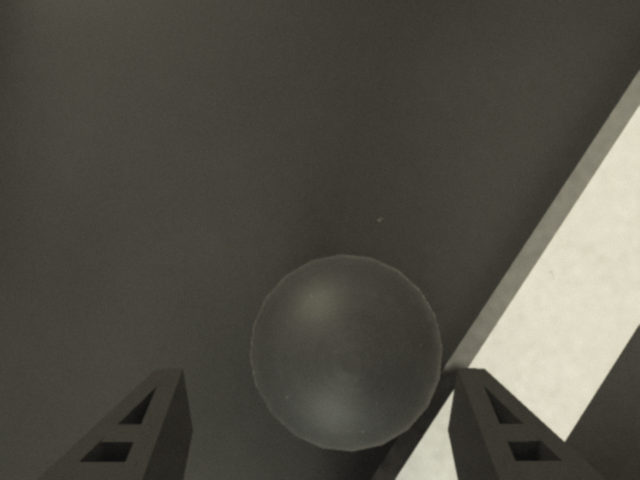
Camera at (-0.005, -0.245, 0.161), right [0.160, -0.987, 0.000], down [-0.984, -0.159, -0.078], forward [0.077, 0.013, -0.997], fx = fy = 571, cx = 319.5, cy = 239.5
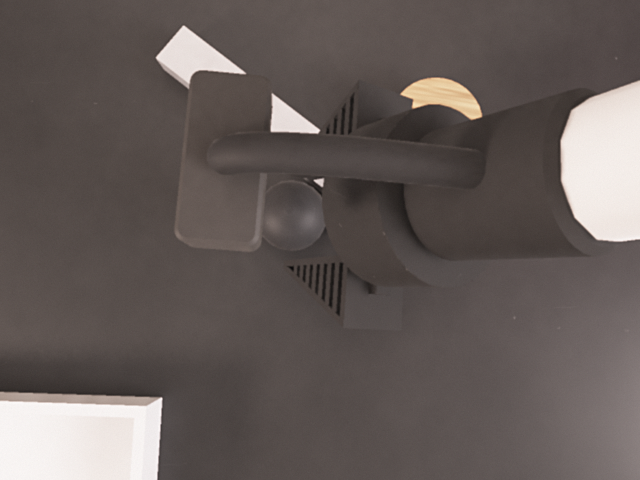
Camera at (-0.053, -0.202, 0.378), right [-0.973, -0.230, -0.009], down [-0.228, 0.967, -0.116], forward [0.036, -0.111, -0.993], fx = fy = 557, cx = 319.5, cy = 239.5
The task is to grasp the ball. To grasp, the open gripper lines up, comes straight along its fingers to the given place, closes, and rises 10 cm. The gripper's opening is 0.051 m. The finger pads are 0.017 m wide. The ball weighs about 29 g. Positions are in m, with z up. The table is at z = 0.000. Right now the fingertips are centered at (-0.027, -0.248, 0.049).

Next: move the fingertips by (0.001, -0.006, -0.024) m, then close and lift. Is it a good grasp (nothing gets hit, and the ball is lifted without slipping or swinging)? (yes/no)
yes

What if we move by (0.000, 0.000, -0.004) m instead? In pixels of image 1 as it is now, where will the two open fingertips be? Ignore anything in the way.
(192, 397) and (448, 396)

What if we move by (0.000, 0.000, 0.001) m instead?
(187, 401) and (453, 400)

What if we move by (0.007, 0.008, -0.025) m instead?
(186, 344) and (400, 343)

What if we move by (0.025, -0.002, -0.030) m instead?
(241, 277) and (446, 277)

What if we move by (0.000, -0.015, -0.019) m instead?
(275, 394) and (500, 394)
